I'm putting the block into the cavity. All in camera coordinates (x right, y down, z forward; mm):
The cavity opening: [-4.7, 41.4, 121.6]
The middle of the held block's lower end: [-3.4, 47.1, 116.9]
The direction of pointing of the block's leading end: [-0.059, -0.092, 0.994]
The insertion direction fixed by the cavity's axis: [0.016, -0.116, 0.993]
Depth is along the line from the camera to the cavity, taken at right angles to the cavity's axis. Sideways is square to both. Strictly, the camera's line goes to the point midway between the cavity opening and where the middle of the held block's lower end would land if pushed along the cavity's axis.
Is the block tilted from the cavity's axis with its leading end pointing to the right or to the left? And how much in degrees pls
4.2° left
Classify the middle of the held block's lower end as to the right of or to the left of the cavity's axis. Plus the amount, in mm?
1.9 mm right
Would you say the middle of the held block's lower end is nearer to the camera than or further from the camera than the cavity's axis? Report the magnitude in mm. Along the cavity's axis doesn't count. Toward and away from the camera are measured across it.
5.0 mm further
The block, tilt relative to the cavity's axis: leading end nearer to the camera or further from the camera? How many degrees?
1.8° further
